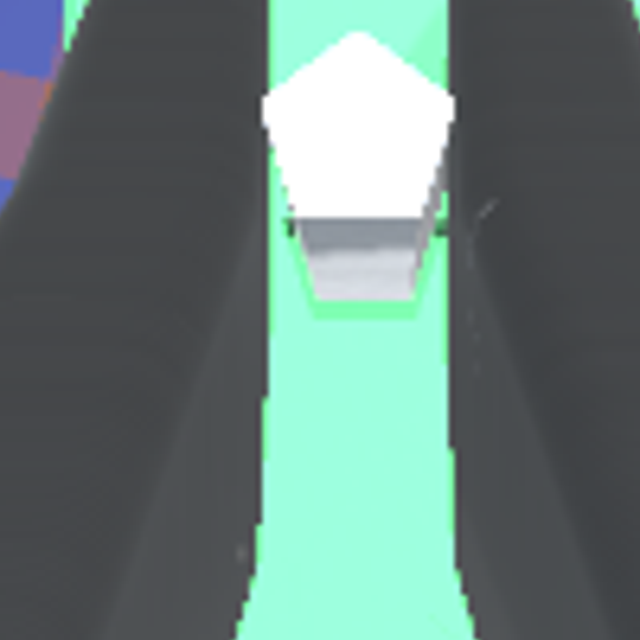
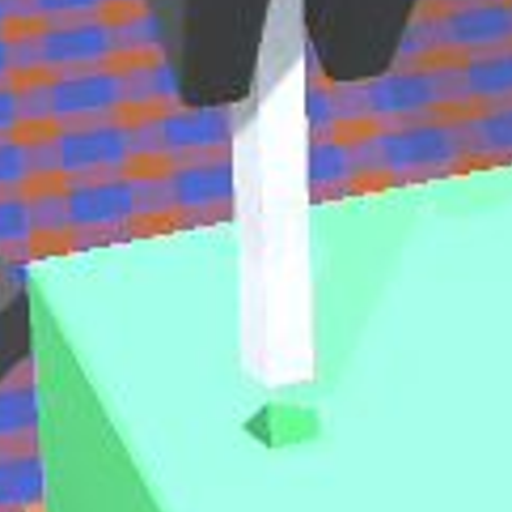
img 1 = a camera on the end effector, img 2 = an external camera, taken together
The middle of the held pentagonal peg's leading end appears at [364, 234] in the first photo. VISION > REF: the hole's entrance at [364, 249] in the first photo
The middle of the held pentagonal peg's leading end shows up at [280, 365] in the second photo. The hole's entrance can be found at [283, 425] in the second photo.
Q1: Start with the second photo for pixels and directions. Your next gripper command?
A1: It's lined up and straight, so guide it straight in.
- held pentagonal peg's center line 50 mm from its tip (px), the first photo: [358, 133]
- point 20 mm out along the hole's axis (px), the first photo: [364, 217]
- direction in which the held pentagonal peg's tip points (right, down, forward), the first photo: [0.00, 0.22, 0.98]
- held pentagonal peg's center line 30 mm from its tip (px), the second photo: [271, 87]
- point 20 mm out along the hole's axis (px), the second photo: [277, 246]
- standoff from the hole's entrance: 6.6 mm
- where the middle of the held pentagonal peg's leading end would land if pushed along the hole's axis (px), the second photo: [282, 423]
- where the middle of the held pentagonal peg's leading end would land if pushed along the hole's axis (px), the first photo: [364, 244]

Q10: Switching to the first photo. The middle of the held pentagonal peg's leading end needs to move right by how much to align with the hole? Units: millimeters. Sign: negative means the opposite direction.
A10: 0.0

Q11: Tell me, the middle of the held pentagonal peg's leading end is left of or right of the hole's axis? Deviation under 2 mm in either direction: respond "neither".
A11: neither
